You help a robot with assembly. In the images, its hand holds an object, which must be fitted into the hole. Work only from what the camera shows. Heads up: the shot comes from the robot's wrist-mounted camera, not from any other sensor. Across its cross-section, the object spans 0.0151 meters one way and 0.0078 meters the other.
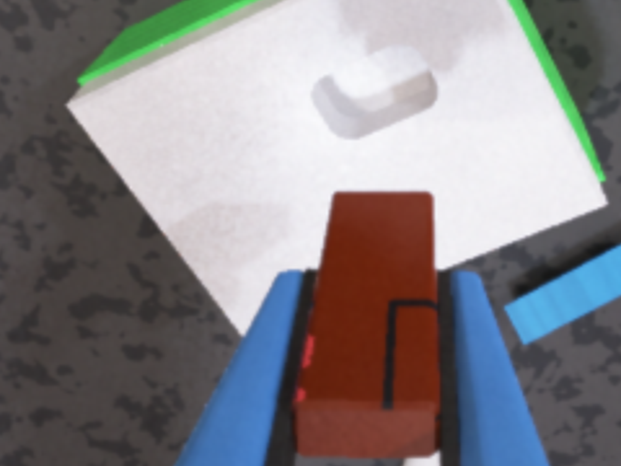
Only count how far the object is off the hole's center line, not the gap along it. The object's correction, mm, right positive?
-3 mm
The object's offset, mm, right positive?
3 mm
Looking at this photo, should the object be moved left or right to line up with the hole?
It should be moved left.
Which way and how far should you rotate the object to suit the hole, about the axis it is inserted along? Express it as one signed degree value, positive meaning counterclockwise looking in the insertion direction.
+27°
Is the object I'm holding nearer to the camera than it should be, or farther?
It's farther than it should be.
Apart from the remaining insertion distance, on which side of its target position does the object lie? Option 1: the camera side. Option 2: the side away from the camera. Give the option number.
2
